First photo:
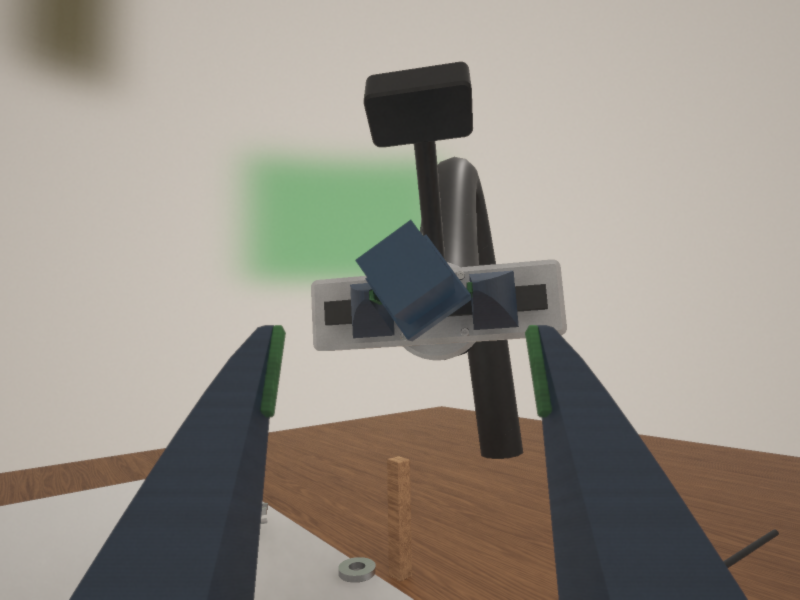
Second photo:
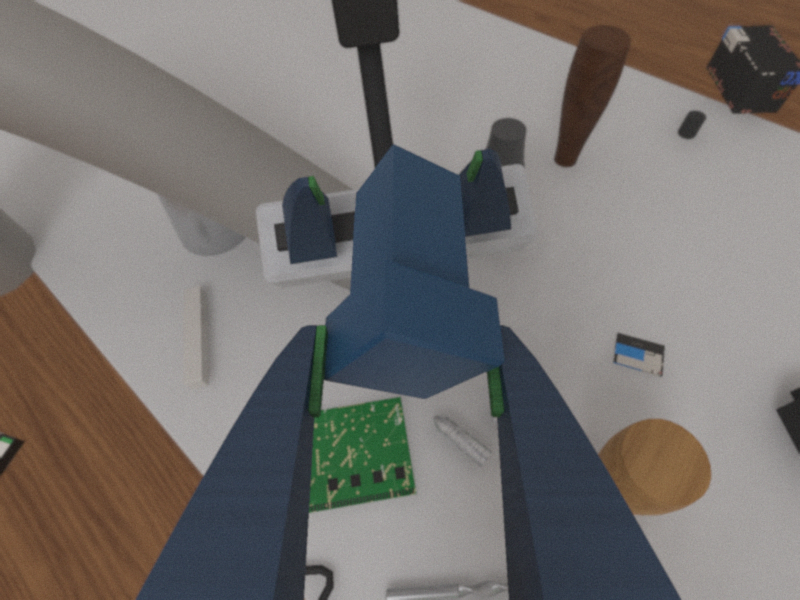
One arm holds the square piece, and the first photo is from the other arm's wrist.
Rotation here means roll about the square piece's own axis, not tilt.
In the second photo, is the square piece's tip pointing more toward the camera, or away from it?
Away

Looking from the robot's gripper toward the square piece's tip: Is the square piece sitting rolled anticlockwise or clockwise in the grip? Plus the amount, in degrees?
Clockwise, 31.4°

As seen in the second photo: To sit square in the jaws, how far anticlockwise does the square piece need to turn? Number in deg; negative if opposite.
31.4
